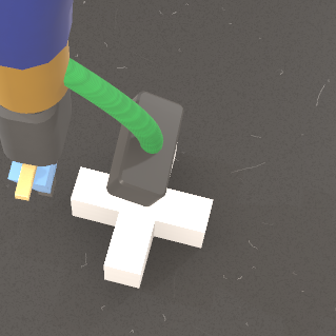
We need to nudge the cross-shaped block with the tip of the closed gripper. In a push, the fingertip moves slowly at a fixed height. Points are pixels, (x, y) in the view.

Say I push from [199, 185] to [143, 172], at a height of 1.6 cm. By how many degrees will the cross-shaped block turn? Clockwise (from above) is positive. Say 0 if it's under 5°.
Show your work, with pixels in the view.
In the view, it goes mostly left.
The center of mass is at [141, 207].
The push's line passes above the center of mass.
Pushing left, above the center of mass, turns it counterclockwise.
Answer: -22
